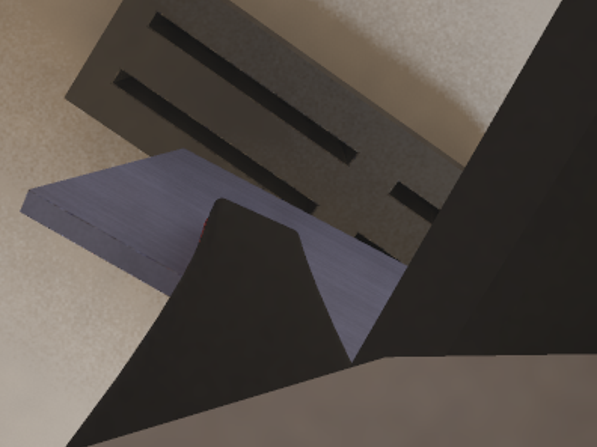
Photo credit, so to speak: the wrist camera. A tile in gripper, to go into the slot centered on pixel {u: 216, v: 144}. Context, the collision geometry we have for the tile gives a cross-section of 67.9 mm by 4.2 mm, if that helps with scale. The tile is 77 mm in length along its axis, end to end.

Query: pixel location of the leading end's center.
(289, 212)
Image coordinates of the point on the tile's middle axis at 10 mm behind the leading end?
(283, 219)
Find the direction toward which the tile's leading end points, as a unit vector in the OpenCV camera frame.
[0.23, -0.14, 0.96]
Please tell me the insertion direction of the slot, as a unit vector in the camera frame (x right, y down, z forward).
[0.08, -0.24, 0.97]
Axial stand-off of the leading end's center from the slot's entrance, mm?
Can't tell exactly from nearly end-on: about 6 to 26 mm. A look from the side would settle it.
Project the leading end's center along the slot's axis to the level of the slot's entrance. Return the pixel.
(290, 197)
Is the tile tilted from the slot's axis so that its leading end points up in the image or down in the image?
Down
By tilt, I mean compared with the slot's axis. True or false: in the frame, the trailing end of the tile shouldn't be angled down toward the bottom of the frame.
False
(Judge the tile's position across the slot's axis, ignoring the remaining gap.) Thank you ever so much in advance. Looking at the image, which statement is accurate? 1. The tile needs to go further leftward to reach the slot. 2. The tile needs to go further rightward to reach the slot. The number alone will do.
1
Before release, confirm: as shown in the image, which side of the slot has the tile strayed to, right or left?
Right
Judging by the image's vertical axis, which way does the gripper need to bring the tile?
Up
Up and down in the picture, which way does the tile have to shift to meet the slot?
Up
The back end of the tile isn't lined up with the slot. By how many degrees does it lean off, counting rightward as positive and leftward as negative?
-9°
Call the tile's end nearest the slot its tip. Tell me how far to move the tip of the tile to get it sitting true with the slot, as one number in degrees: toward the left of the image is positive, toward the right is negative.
9°
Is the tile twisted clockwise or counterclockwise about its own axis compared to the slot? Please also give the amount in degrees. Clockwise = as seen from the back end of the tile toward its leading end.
Counterclockwise, 10°
